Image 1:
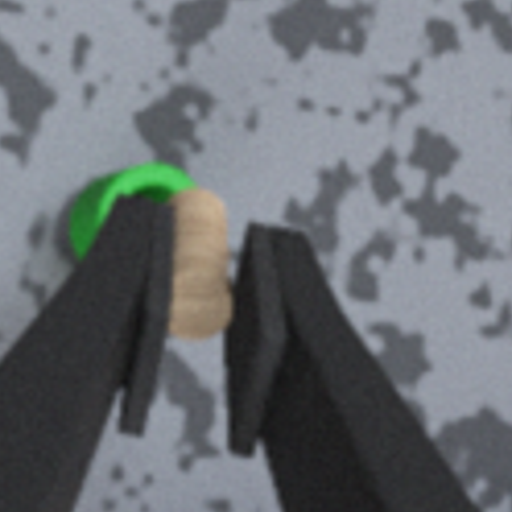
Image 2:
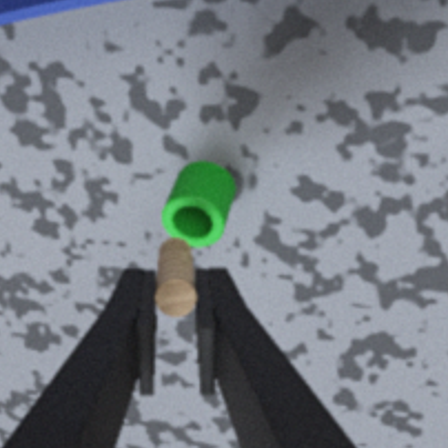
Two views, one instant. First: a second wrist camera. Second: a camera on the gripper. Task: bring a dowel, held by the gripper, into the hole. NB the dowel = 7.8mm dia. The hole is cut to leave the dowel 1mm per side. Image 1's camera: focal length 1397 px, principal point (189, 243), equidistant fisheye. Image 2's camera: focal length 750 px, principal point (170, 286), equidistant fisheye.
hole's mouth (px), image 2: (192, 223)
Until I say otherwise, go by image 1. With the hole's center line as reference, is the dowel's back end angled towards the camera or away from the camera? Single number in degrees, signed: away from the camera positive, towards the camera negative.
-22
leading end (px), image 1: (194, 217)
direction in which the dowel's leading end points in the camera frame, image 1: [0.00, -0.33, 0.94]
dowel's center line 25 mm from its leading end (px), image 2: (175, 289)
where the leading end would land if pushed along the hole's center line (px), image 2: (186, 223)
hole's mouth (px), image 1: (155, 221)
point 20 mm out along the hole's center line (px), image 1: (206, 214)
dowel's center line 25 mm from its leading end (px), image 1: (194, 289)
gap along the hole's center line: 11.5 mm
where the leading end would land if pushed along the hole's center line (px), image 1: (166, 221)
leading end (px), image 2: (175, 253)
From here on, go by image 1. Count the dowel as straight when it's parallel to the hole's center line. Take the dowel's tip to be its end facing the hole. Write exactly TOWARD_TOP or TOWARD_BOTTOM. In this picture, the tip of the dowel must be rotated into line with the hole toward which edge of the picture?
TOWARD_BOTTOM
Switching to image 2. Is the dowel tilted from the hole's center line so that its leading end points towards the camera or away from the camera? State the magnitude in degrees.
away, 28 degrees
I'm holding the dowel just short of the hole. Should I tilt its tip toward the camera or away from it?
Toward the camera.
